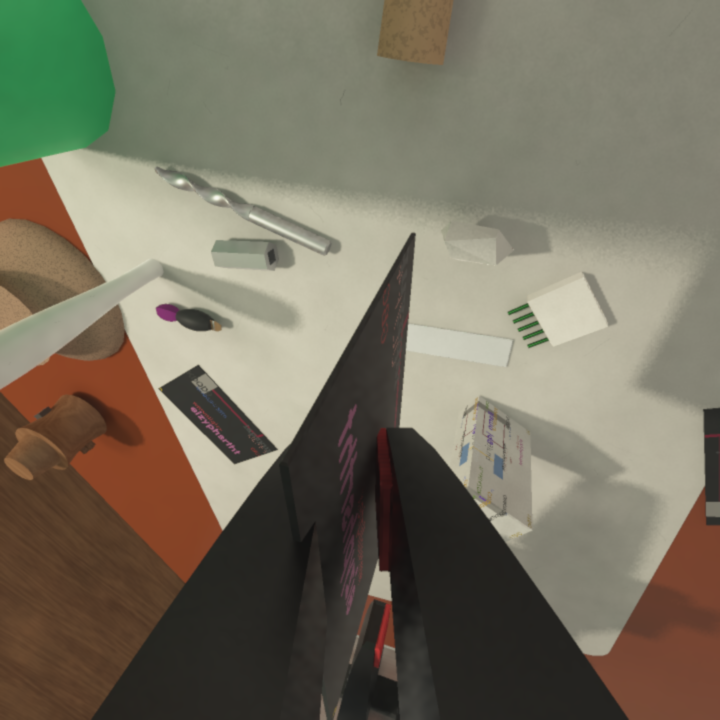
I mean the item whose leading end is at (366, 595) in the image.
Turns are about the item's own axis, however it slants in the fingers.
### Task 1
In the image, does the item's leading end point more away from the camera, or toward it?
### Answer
Away

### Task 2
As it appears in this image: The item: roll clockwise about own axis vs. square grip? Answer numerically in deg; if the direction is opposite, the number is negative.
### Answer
17

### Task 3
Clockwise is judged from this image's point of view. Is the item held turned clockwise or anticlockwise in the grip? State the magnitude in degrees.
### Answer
17° clockwise

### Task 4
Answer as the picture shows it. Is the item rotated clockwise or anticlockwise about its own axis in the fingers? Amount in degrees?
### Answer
17° clockwise

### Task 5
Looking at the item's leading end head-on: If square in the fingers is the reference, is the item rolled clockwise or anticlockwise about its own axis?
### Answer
Anticlockwise
